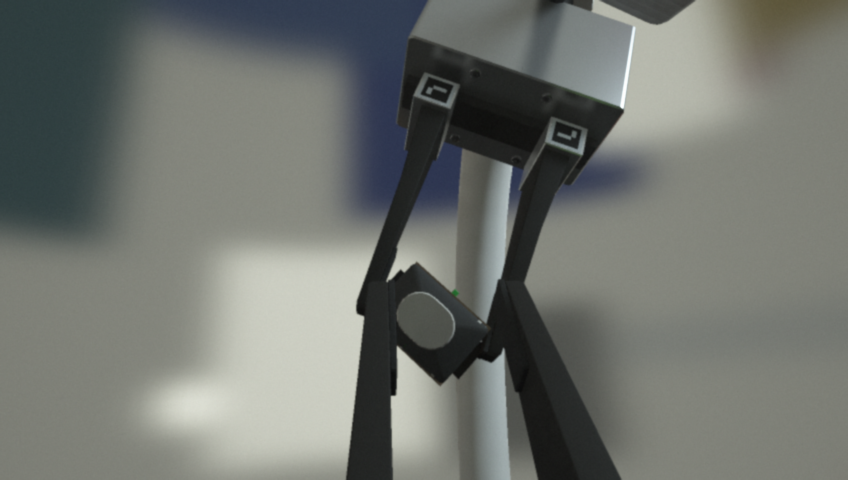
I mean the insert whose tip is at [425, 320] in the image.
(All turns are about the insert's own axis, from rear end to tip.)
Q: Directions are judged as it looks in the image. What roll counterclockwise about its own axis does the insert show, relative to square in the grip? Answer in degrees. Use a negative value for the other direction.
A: -22.6
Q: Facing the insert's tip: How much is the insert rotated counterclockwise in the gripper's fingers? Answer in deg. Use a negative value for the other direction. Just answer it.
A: -22.6
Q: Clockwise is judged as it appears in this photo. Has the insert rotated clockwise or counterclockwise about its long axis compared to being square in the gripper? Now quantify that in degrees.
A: Clockwise, 22.6°
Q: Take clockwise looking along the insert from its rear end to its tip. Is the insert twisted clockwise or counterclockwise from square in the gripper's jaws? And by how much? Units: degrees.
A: Counterclockwise, 22.6°
